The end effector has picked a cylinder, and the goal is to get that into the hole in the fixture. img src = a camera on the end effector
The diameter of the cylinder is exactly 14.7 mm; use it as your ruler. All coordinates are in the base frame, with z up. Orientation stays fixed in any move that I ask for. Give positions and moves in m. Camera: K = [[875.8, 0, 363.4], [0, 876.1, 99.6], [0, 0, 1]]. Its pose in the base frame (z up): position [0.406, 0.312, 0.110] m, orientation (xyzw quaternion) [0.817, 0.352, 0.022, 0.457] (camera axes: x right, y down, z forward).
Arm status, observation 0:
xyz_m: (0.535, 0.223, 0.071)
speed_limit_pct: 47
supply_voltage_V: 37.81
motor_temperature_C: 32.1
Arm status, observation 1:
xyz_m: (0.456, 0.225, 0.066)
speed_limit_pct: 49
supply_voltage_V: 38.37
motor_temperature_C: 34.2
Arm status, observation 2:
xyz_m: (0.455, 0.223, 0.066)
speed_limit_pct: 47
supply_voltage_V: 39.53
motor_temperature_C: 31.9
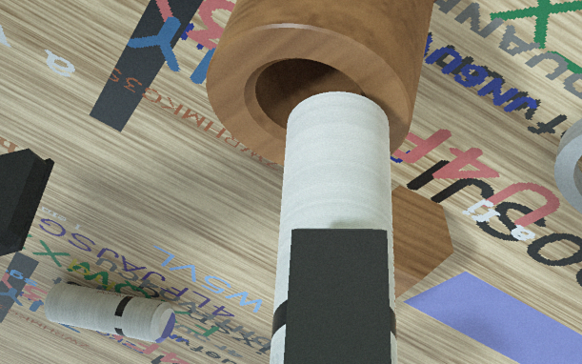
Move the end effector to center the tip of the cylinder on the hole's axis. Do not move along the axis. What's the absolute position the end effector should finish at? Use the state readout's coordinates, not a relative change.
(0.451, 0.220, 0.067)

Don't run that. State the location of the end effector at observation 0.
(0.535, 0.223, 0.071)
